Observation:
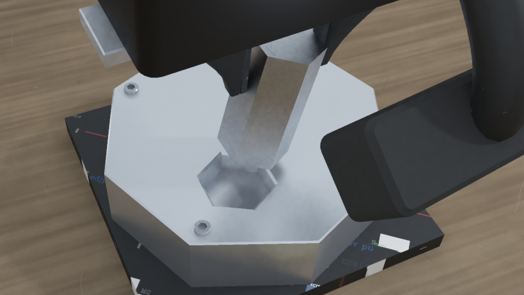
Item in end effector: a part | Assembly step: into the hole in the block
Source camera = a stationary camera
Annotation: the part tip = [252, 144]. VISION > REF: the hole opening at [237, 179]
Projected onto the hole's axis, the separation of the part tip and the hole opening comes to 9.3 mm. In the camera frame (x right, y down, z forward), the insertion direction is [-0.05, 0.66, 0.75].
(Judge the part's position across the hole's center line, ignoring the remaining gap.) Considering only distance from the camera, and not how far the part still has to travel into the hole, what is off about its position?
It is too far from the camera
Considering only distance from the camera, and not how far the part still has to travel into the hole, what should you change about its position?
Move it closer to the camera
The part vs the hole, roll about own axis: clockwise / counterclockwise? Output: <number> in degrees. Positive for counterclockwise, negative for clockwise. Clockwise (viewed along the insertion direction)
+2.8
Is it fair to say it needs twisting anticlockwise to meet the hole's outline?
No
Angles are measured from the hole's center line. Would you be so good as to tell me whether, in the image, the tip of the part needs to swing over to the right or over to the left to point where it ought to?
It needs to swing 10.7° over to the right.
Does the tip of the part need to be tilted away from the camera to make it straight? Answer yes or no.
yes
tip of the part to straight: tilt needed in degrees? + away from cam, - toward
+5.4°
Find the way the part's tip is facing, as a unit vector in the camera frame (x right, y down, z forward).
[-0.24, 0.70, 0.67]
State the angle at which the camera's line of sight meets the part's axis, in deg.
47.8
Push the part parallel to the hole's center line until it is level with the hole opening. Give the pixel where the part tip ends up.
[251, 159]
